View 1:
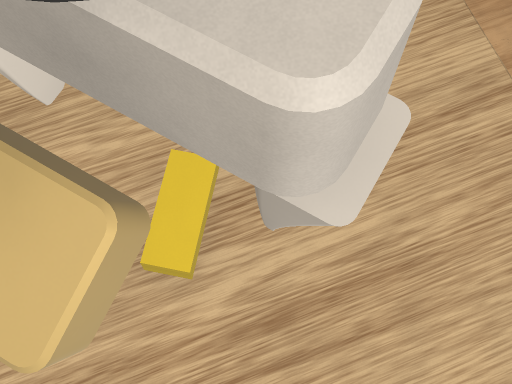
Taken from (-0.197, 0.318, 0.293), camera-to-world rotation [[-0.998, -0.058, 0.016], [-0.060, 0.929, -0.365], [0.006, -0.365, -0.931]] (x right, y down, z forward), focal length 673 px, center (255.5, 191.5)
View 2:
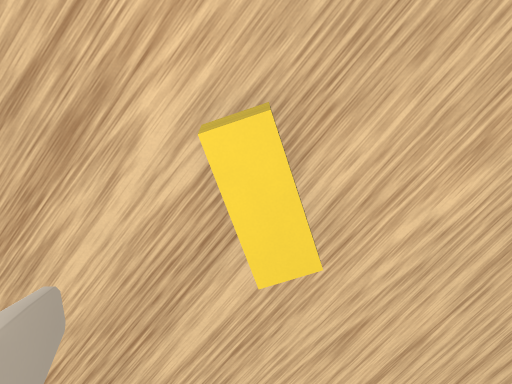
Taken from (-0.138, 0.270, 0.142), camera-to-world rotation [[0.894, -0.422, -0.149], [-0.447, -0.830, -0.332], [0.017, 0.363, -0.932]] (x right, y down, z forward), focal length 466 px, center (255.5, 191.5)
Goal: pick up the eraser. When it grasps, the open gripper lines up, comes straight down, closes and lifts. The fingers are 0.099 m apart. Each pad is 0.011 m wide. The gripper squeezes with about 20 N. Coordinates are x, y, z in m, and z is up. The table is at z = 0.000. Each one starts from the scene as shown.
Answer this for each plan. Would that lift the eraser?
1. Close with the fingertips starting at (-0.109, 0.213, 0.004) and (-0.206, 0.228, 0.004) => Yes
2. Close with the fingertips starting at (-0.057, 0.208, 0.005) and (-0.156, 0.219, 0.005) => No
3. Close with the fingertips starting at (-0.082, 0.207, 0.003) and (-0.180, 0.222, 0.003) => Yes
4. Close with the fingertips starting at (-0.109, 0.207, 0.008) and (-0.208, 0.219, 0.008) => Yes
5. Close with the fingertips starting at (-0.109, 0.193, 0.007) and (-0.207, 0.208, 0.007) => Yes
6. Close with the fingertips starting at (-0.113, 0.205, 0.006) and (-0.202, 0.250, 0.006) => Yes
